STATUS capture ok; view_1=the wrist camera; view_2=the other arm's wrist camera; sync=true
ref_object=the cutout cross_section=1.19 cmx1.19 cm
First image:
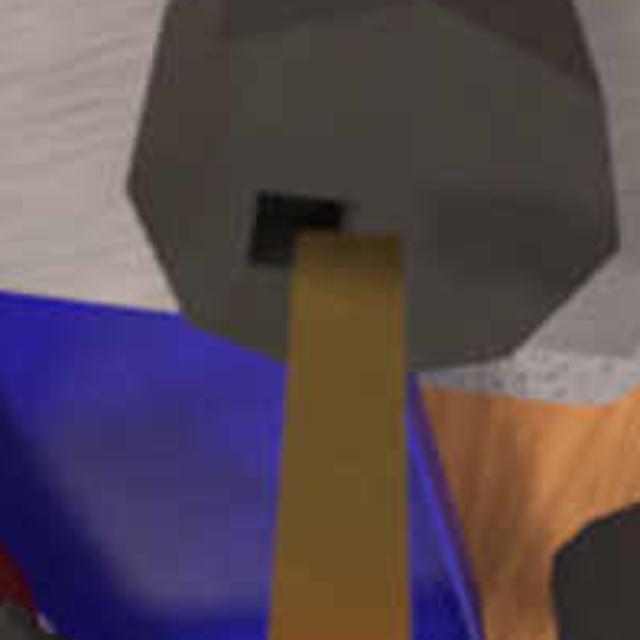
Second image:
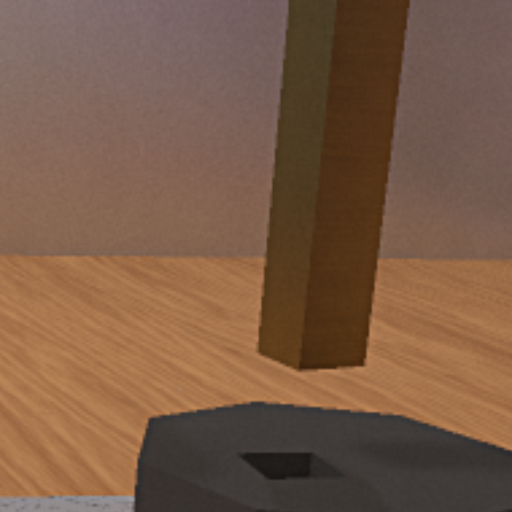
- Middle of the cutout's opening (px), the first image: [301, 234]
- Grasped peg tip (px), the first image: [349, 271]
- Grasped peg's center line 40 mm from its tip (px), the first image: [341, 597]
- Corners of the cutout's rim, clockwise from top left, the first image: [257, 190], [359, 203], [342, 276], [246, 265]
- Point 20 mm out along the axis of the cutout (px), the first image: [297, 359]
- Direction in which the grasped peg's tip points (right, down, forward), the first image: [0.03, -0.64, 0.77]
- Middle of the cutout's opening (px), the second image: [290, 465]
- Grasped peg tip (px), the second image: [310, 359]
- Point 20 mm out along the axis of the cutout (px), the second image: [309, 322]
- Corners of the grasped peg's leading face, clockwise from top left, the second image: [256, 353], [321, 348], [364, 366], [298, 371]
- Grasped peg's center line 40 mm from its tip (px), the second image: [342, 54]
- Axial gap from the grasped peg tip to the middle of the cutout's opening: 13.2 mm
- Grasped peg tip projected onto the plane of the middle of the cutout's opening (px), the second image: [298, 449]
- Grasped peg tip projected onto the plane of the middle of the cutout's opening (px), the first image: [348, 192]

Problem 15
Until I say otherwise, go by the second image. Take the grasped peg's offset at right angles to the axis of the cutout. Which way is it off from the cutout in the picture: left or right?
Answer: Right

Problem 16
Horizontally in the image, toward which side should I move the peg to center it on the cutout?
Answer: The left.

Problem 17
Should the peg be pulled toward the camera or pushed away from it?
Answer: pulled

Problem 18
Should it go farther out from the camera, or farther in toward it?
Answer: Farther in toward the camera, 8.6 mm.

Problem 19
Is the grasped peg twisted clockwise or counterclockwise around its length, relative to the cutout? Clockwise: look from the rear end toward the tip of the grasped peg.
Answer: Counterclockwise

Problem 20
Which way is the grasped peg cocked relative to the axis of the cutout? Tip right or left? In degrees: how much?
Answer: Right, 1.3°

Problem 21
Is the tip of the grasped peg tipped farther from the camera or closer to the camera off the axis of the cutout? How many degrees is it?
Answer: Farther, 0.7°

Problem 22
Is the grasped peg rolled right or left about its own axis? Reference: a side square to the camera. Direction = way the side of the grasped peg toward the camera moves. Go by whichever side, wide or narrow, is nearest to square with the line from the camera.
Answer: Right

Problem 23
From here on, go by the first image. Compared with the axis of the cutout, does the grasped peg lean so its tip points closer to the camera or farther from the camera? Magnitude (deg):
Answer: Farther, 0.1°

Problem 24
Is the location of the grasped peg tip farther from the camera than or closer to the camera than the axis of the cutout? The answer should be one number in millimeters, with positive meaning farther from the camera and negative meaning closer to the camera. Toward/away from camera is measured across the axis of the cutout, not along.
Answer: -6.7

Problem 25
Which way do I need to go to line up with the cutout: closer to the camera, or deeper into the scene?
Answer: Deeper into the scene.
